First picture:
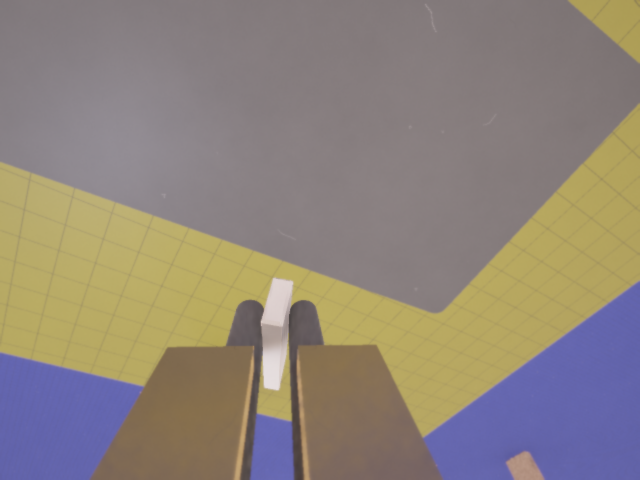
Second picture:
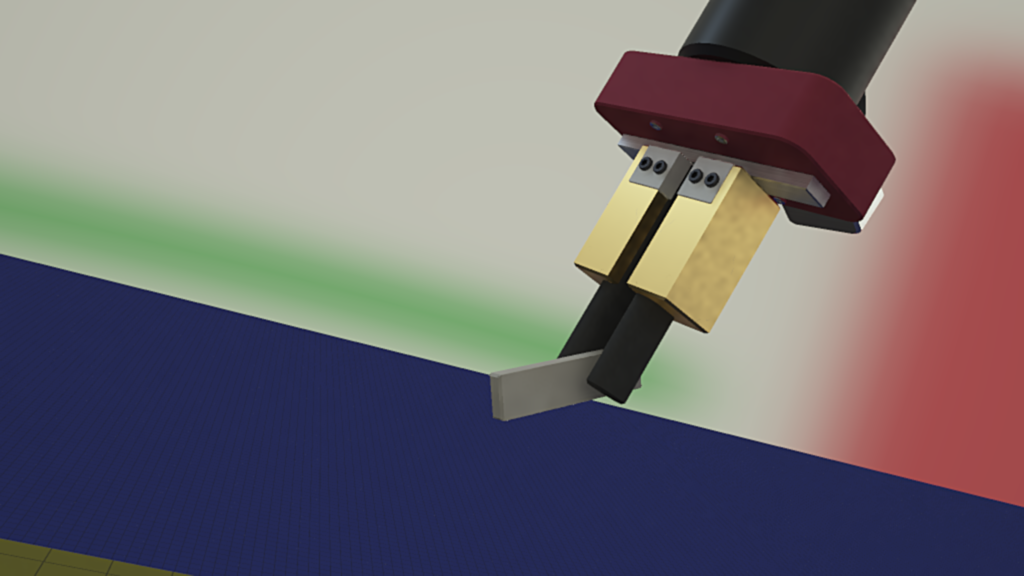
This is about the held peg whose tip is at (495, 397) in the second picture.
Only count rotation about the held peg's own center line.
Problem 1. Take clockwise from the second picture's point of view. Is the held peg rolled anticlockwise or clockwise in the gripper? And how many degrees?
anticlockwise, 11 degrees
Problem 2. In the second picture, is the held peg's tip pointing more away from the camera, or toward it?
toward
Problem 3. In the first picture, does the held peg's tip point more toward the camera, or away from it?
away
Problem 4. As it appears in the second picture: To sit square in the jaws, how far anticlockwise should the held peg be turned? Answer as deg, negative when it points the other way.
-11
